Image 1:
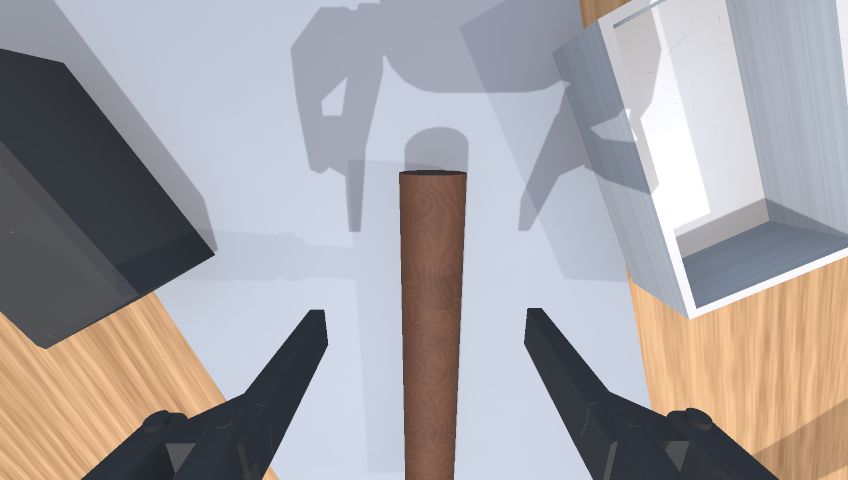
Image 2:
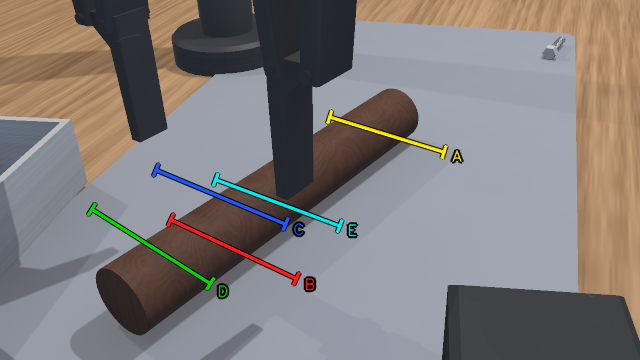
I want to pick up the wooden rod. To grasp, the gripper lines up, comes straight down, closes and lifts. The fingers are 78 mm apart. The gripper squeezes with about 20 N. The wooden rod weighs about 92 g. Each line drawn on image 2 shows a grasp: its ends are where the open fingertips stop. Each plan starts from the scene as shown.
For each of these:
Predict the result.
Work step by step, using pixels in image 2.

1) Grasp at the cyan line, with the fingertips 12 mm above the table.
Open fingertips: [215, 179] and [339, 226]
Way in: clear.
The fingers overlap it by 20 mm from their tips.
Width at the pads: 31 mm
Once gripped, the pads press on it head-on.
Weight: about 92 g
Center of mass: [286, 188], 8 mm horizontally from the middle of where it's gripped
The pads can hold that.
Answer: It's held firmly, and lifts cleanly.

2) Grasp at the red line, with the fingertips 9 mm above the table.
Open fingertips: [170, 219] and [296, 278]
Way in: clear.
The fingers overlap it by 22 mm from their tips.
Width at the pads: 30 mm
Once gripped, the pads press on it head-on.
Weight: about 92 g
Center of mass: [286, 188], 45 mm horizontally from the middle of where it's gripped
The pads can hold that.
Answer: It's held firmly, and lifts cleanly.

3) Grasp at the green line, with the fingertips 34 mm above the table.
Open fingertips: [91, 209] and [210, 283]
Way in: clear.
Between the pads: nothing. They close 3 mm short of it.
Answer: The fingers miss it, and close on air.
